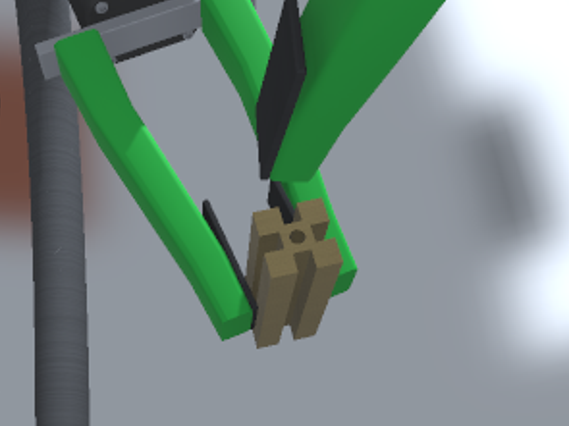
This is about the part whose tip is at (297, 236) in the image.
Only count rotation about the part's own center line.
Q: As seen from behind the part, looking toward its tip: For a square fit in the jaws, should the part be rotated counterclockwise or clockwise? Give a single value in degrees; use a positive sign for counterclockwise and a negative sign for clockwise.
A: -10
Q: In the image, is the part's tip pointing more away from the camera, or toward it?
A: Toward
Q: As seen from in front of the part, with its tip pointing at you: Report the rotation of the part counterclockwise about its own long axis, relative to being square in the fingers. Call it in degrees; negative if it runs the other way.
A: -10
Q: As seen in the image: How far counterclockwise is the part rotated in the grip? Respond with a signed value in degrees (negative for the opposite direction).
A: -10
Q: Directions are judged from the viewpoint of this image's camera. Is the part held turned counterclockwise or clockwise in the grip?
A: Clockwise
